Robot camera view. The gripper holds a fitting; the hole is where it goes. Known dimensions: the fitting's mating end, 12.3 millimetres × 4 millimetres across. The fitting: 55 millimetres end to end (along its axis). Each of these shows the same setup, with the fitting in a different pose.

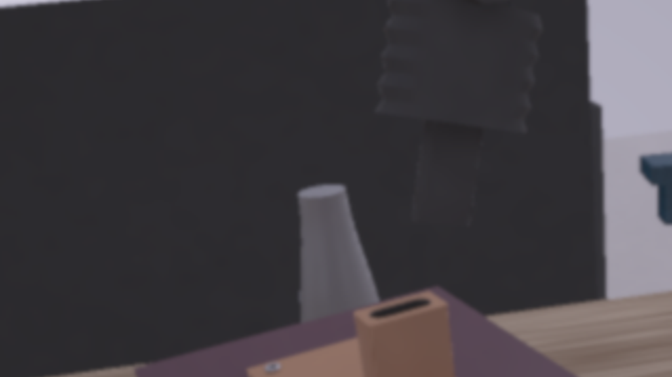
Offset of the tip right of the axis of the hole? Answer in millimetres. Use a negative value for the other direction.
10.1

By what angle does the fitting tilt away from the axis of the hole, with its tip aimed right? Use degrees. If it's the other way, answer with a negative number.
-14

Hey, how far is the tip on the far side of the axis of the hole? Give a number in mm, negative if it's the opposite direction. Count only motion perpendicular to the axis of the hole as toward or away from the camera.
-5.3

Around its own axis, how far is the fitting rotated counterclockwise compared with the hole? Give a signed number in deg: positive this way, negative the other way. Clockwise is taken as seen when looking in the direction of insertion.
0

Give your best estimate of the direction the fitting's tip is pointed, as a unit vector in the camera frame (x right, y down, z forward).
[-0.13, 0.97, 0.21]

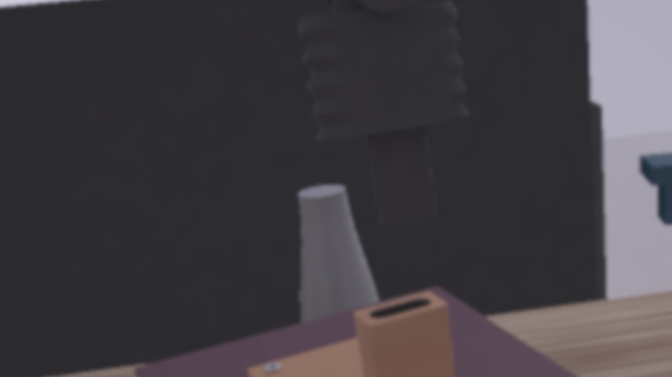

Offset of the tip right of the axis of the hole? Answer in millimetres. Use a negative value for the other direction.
4.0

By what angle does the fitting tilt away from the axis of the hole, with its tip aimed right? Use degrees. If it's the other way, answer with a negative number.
1

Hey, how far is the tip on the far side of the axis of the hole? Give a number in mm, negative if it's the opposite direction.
1.6

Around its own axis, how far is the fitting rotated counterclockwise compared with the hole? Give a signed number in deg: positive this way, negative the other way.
1

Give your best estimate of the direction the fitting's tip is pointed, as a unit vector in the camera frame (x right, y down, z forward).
[0.12, 0.94, 0.32]

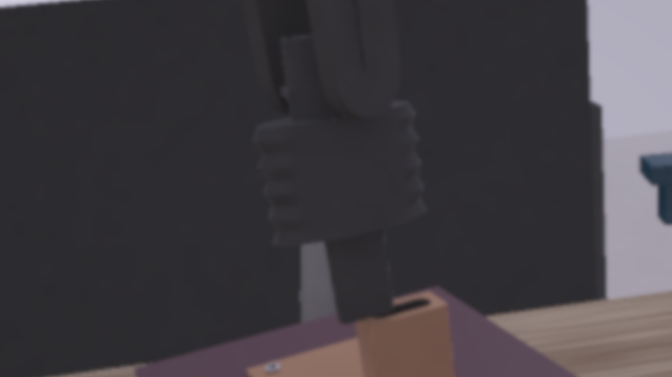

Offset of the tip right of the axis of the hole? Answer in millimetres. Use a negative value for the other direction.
-7.1

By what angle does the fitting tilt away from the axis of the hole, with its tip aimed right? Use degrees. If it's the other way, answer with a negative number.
0

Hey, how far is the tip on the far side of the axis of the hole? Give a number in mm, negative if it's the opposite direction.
-2.5

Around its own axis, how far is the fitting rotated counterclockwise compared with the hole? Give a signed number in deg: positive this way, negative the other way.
1

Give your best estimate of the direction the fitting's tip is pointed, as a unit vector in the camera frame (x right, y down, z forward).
[0.10, 0.93, 0.36]
